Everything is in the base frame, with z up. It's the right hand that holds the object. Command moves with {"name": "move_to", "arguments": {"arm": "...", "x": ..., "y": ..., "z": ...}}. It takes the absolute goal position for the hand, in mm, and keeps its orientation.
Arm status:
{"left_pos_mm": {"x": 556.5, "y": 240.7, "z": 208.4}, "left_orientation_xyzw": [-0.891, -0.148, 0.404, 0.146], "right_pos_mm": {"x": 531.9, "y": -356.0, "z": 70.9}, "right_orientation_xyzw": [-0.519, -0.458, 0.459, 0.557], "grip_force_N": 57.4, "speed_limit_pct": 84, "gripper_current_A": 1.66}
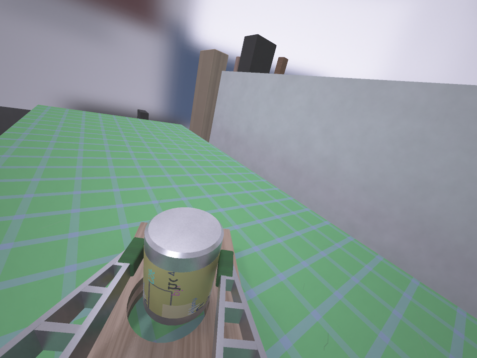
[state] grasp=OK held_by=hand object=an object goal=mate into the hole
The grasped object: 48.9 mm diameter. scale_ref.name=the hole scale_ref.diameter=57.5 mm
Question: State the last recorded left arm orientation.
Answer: [-0.891, -0.148, 0.404, 0.146]
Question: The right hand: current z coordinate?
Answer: 70.9
